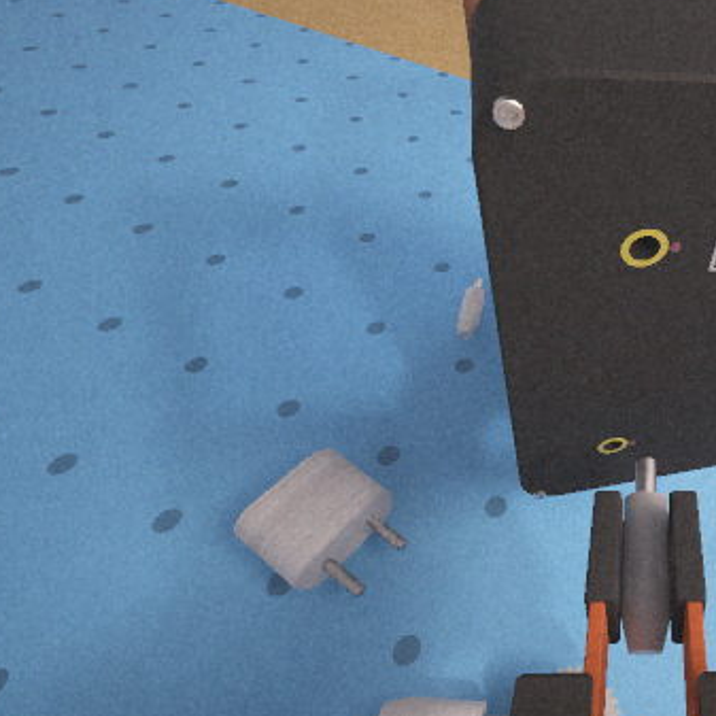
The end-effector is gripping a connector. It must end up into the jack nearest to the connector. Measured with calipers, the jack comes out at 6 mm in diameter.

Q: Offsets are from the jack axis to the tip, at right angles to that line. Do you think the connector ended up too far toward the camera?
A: Yes

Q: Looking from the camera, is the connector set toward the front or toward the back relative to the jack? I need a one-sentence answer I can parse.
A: It is set toward the front.

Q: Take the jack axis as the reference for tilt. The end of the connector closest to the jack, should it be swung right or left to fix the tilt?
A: It should be swung left.

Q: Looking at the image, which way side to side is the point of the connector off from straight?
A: Right

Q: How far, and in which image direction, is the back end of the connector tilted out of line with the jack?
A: 13° to the left

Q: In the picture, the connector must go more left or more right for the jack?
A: More left

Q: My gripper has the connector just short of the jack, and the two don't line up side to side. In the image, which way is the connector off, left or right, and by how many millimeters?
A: Right, 8.2 mm
